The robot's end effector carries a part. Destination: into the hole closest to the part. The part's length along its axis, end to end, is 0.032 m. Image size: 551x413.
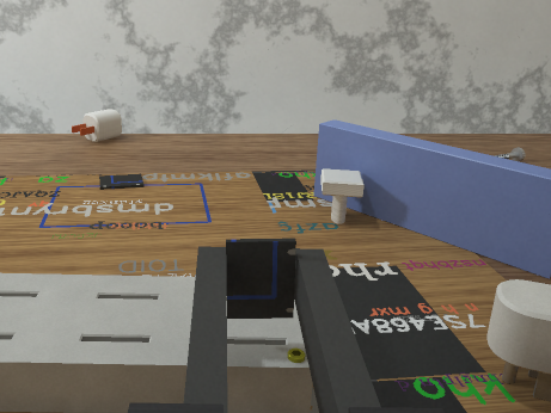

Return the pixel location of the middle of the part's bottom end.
[260, 317]
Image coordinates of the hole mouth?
[252, 340]
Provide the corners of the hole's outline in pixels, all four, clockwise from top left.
[218, 337], [285, 338], [286, 344], [218, 342]
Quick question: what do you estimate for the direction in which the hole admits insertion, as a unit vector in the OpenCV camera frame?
[-0.02, 0.94, 0.33]
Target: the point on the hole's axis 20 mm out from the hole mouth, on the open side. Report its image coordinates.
[254, 293]
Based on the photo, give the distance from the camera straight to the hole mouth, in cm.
21.5 cm
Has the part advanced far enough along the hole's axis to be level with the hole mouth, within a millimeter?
no
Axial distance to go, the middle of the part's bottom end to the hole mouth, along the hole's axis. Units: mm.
10.2 mm
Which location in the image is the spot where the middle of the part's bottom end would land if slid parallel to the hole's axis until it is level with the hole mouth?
[258, 340]
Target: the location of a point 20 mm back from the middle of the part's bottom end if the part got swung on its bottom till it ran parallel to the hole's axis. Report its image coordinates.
[262, 268]
